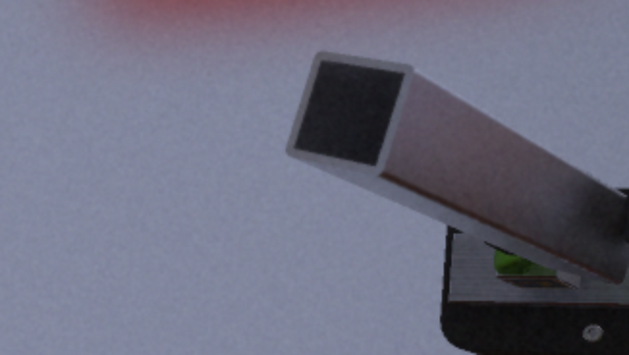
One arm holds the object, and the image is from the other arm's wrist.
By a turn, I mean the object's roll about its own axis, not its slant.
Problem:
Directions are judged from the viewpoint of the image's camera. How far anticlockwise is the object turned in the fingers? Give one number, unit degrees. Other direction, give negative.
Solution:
-15
